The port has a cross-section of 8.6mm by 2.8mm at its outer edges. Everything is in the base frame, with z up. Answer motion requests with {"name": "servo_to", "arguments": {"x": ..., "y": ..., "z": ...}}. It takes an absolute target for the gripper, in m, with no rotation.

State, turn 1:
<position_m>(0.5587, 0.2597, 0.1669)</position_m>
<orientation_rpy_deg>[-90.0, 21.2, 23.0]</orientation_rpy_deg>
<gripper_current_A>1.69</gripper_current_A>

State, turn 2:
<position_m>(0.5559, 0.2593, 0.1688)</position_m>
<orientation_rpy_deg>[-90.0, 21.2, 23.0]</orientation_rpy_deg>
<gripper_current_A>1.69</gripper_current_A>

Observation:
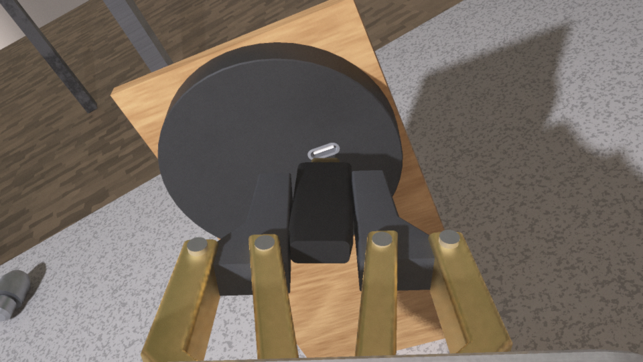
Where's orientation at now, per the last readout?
[-90.0, 21.2, 23.0]
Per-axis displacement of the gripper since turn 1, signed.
(-0.0028, -0.0004, 0.0019)
